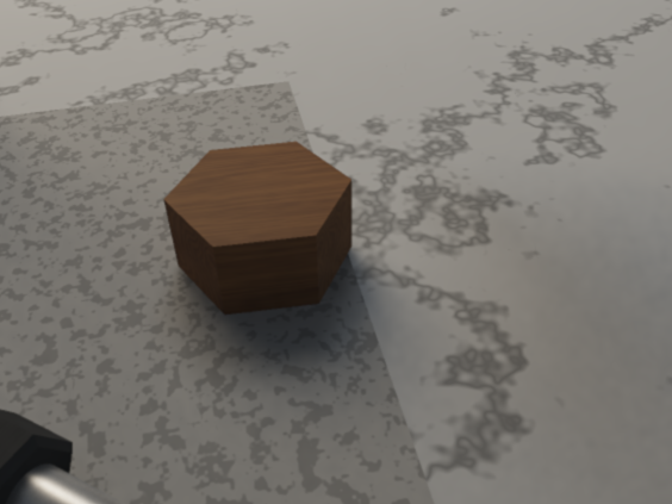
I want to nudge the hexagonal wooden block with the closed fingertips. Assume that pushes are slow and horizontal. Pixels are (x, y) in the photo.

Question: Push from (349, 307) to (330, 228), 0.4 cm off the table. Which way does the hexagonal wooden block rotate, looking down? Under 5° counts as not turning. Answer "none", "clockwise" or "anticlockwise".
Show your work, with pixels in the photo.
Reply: In the photo, it goes mostly up.
The center of mass is at (262, 223). Projected to the push's height, it's at (265, 249).
The push's line passes right of the center of mass.
Pushing up, right of the center of mass, turns it counterclockwise.
Answer: anticlockwise
